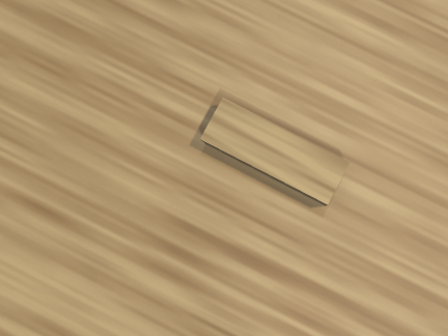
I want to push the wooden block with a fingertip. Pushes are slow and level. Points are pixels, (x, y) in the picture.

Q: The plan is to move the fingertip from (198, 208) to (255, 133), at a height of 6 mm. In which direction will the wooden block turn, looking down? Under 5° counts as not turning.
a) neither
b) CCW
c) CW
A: c
